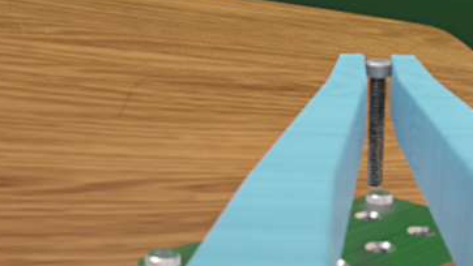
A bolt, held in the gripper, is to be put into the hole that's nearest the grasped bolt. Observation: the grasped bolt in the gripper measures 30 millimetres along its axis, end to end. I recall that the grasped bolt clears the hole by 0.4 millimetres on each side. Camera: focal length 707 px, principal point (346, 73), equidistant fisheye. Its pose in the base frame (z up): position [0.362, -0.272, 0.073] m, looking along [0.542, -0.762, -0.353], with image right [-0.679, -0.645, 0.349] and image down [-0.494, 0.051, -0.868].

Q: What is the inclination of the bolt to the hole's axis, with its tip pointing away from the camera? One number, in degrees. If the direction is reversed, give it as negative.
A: 6
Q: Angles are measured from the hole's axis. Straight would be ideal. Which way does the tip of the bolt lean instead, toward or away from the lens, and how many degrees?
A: Away from the lens, 6°
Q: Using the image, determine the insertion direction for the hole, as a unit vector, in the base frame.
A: [-0.40, 0.00, -0.92]
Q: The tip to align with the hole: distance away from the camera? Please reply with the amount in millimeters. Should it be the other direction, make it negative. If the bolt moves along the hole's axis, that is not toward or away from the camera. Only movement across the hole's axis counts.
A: 1.2
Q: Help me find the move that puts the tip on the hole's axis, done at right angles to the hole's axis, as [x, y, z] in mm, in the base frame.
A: [1.3, -0.4, -0.6]
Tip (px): (374, 185)
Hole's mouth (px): (369, 216)
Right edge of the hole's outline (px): (378, 216)
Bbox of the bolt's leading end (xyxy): [366, 182, 382, 188]
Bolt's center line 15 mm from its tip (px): (376, 124)
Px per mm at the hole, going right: 4.2
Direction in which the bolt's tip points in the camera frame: [-0.02, 0.98, 0.21]
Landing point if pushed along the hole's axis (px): (372, 217)
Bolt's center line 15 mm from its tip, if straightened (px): (378, 123)
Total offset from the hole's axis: 1.5 mm
